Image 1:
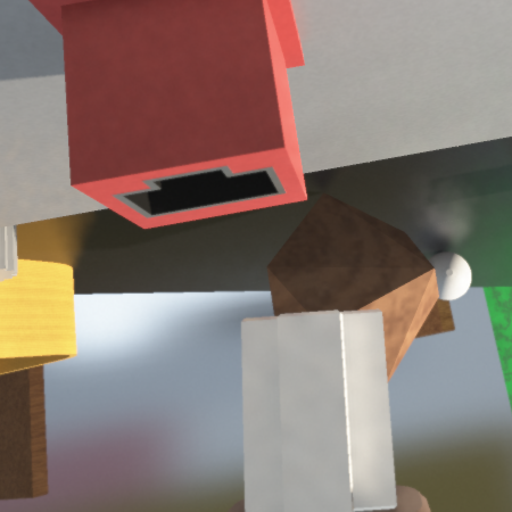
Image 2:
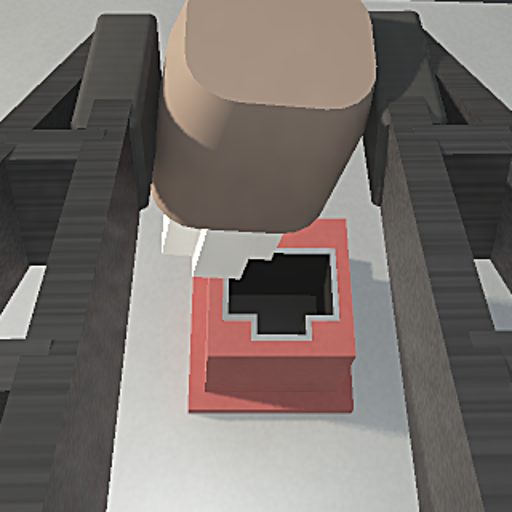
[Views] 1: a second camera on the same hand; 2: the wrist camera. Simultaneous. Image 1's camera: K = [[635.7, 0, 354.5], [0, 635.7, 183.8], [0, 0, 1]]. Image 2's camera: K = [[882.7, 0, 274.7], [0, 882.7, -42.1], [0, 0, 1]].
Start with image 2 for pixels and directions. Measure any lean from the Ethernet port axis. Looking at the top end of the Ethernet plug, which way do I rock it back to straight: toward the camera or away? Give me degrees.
Toward the camera, 2°
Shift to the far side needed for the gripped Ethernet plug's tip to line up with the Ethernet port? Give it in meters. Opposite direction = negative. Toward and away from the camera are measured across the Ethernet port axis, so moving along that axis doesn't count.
0.000
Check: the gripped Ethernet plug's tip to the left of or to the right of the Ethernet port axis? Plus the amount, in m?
0.008 m left
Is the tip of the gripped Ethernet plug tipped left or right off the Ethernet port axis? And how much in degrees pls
6° left
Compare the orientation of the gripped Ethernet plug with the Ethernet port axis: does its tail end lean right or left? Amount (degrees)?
6° right
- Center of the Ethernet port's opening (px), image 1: (205, 193)
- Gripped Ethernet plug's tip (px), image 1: (315, 315)
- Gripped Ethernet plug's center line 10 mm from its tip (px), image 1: (321, 438)
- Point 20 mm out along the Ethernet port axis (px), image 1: (232, 428)
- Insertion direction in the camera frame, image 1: [-0.17, -0.95, 0.28]
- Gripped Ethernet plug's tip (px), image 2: (216, 228)
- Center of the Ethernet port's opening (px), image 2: (280, 283)
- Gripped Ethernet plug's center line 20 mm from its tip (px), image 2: (247, 137)
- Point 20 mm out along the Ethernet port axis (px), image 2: (297, 214)
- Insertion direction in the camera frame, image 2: [-0.08, 0.63, 0.77]
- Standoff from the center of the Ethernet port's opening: 0.012 m
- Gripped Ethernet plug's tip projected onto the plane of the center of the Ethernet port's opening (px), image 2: (213, 268)
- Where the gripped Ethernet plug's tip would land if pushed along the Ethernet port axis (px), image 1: (294, 183)
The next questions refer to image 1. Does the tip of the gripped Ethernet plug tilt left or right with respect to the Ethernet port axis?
Right
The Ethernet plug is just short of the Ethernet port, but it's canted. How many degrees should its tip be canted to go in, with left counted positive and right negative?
+6°
